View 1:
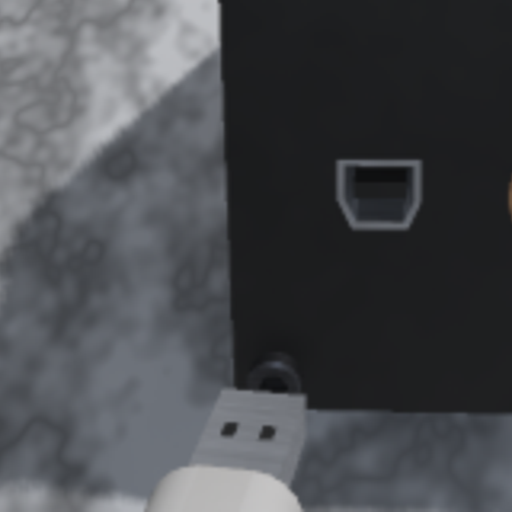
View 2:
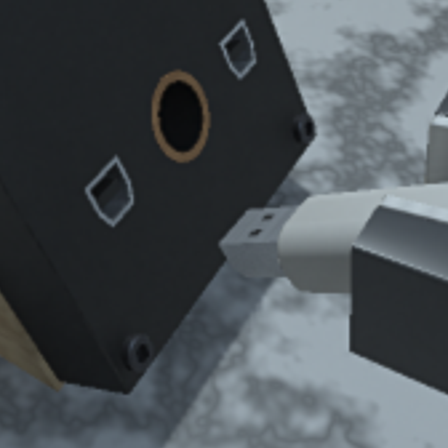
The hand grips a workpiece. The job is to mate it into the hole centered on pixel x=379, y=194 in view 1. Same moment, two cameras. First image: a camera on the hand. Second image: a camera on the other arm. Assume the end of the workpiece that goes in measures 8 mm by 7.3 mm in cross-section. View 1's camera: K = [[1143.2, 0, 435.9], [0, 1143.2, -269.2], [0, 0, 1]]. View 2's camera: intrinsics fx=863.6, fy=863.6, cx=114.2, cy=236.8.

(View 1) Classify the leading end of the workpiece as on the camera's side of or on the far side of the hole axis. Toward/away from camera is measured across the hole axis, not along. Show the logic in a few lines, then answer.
View 1: tip at (264, 426), hole at (379, 194)
View 2: tip at (243, 246), hole at (112, 193)
Let g be the gap along the axis, d the offset away from view 1's camera, and s the offset to the right in view 1
s ≈ -8.1 mm
In view 1 it looks 21.5 mm out along the axis: 0.57 g + 0.82 d + 0.04 s = 21.5
In view 2 it looks 8.2 mm across the axis (down is positive): 0.89 d - 0.45 s = 8.2
Solving: g = 30.9 mm, d = 5.1 mm
Answer: far side
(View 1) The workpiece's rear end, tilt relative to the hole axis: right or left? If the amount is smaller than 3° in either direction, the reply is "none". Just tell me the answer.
left
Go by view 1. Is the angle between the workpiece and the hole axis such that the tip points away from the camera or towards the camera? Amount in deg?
away, 7°
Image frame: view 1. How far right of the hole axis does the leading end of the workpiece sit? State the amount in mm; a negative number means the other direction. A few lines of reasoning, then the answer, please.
Tip at (264, 426), hole at (379, 194)
Gap along the axis ≈ 31.1 mm
Pushed straight in, it lands at (307, 220)
Its miss has a component of 66.5 px left
Scale that way ≈ 8.24 px/mm
Offset = 66.5 / 8.24 = 8.1 mm
Answer: -8.1
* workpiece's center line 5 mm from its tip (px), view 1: (250, 464)
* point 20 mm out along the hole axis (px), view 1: (365, 311)
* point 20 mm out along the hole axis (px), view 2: (203, 191)
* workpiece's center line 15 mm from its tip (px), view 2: (326, 243)
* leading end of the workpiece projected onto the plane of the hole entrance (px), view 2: (94, 242)
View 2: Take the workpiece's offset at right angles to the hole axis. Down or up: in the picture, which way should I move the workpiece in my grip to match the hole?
up
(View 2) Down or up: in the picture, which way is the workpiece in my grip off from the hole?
down
